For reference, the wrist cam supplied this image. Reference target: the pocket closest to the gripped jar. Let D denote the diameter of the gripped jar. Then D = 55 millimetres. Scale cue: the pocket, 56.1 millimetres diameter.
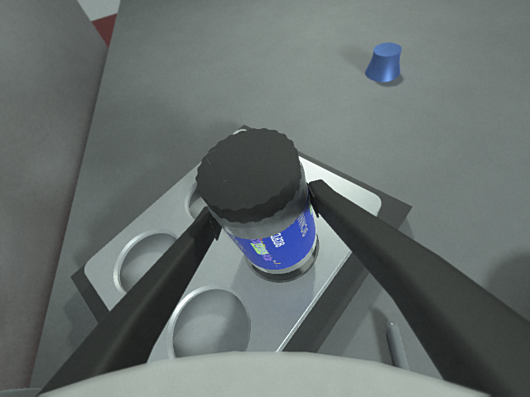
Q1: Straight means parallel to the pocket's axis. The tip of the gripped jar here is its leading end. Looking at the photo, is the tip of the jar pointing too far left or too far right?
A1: It's pointing too far right.
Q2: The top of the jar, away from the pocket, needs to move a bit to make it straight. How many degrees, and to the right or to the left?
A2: 4° to the right
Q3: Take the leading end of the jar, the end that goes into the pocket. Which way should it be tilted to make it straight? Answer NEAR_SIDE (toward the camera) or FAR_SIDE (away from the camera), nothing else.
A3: FAR_SIDE
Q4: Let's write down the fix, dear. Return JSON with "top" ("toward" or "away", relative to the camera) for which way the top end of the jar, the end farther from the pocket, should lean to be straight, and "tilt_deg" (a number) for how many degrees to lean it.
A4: {"top": "toward", "tilt_deg": 3}
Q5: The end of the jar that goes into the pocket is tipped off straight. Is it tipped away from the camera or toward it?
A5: toward
